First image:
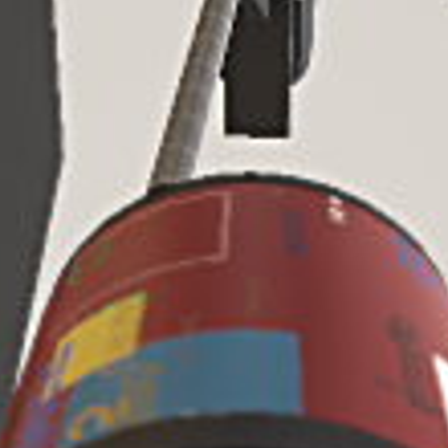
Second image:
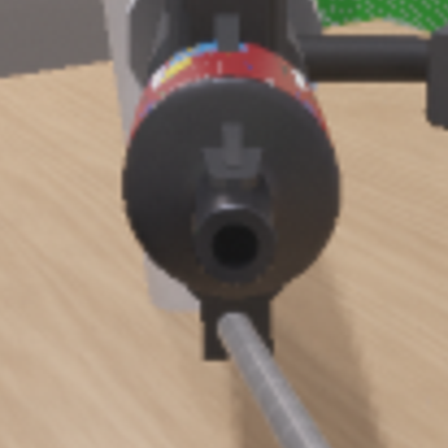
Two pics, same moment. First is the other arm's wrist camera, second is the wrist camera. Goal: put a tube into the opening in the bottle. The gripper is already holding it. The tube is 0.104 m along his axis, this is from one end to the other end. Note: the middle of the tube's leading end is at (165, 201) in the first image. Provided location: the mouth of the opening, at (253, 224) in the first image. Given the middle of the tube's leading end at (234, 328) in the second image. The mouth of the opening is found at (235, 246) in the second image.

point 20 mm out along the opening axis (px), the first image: (254, 166)
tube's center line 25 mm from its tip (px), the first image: (189, 115)
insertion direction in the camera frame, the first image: [-0.02, 0.46, -0.89]
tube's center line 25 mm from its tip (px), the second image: (260, 372)
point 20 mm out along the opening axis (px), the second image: (237, 283)
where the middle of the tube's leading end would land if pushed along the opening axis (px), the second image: (233, 311)
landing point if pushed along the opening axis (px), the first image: (160, 228)

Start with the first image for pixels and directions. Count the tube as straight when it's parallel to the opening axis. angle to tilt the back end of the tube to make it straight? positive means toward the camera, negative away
-10°

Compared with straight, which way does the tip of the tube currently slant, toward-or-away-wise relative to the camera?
Away from the camera

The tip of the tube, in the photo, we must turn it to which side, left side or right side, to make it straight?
right

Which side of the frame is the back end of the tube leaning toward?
Right

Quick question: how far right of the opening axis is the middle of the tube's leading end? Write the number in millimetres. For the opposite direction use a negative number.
-12.6

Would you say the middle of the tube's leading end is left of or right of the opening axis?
left
